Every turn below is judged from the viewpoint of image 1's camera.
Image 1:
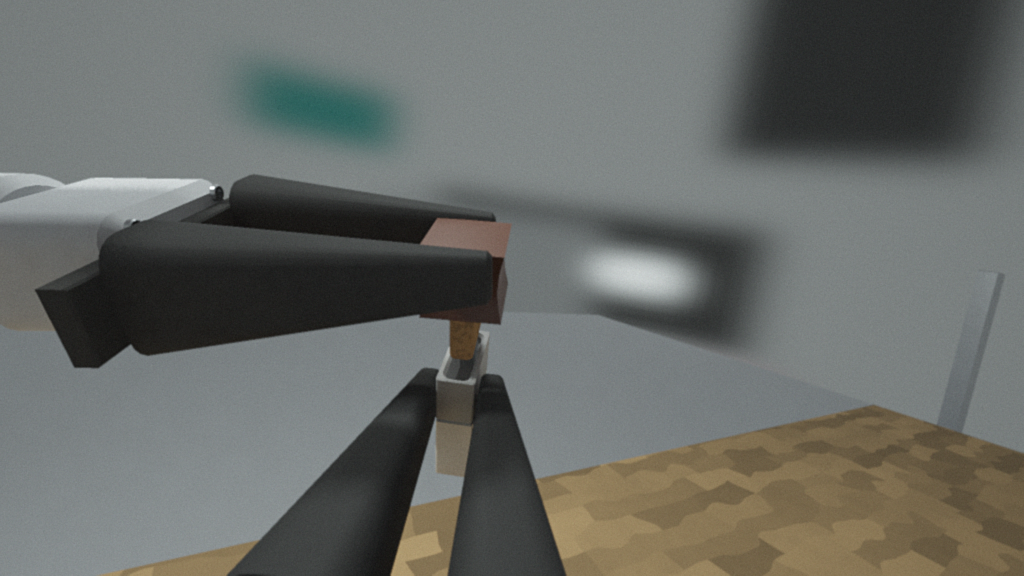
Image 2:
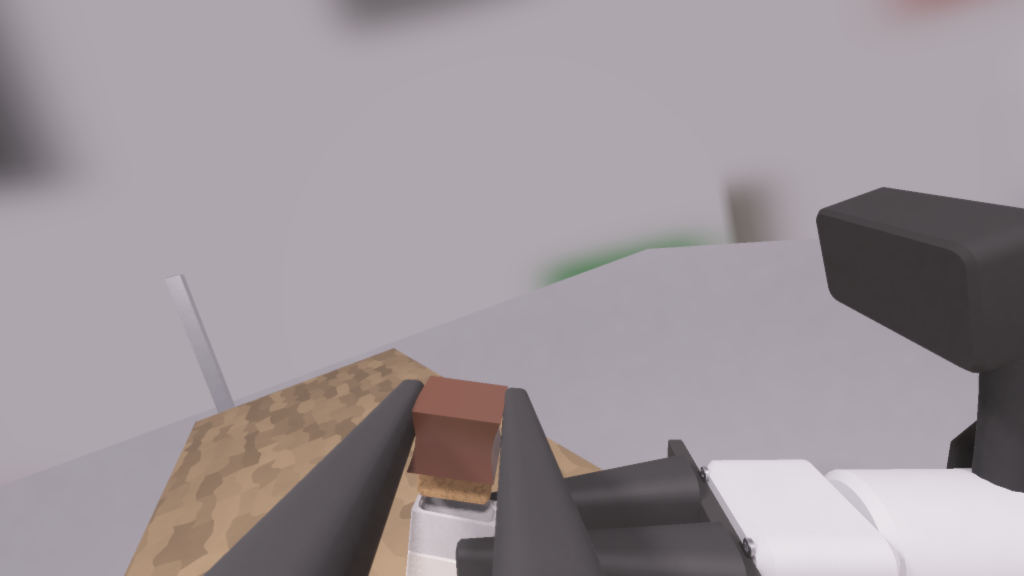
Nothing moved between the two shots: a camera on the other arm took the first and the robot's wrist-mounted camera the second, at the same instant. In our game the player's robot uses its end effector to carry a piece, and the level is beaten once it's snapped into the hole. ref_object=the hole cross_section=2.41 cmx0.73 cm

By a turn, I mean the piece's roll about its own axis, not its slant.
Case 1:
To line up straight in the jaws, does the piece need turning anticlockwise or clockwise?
Anticlockwise

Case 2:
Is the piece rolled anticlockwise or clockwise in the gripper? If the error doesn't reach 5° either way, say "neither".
neither
